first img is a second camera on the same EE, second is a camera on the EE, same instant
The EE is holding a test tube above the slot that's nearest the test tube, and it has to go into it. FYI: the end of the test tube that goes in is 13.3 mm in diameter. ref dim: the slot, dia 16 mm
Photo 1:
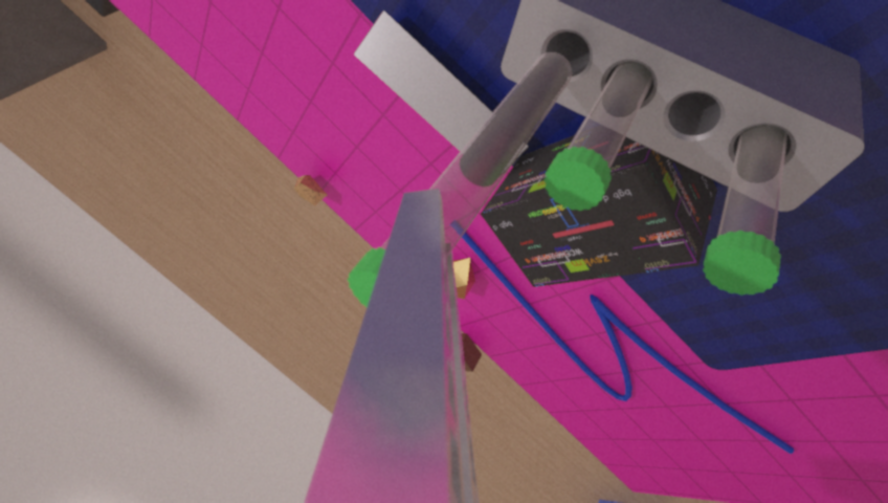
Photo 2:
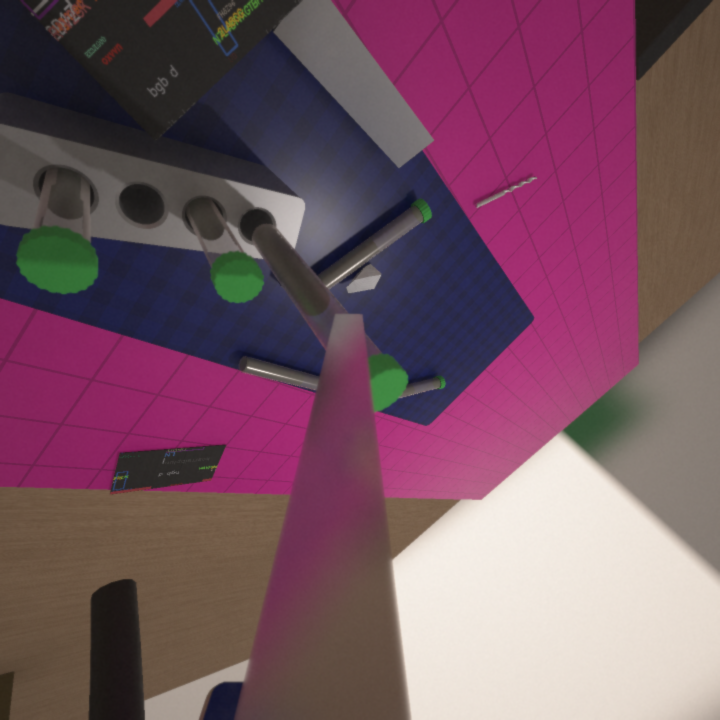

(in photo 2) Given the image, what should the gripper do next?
It's lined up and straight, so push it straight in.

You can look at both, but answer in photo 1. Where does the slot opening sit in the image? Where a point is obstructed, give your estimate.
(566, 56)

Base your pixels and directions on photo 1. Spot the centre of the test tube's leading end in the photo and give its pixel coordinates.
(553, 70)

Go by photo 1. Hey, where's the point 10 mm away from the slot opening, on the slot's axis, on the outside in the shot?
(556, 69)

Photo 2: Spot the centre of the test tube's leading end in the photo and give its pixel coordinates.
(265, 237)

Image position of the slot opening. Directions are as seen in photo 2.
(257, 227)

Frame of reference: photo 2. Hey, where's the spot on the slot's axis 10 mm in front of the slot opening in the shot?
(263, 235)

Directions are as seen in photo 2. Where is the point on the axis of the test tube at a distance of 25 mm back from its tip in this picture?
(284, 261)

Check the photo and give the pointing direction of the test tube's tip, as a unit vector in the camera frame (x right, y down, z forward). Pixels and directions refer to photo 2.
[-0.47, -0.62, 0.63]

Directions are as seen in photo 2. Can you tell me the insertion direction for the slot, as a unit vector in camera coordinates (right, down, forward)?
[-0.47, -0.62, 0.62]

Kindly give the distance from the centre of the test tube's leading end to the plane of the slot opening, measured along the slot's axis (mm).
11.5

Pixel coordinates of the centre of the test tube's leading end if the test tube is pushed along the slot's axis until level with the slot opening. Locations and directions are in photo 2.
(258, 227)

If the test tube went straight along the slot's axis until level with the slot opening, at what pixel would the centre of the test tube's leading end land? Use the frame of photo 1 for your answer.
(565, 55)
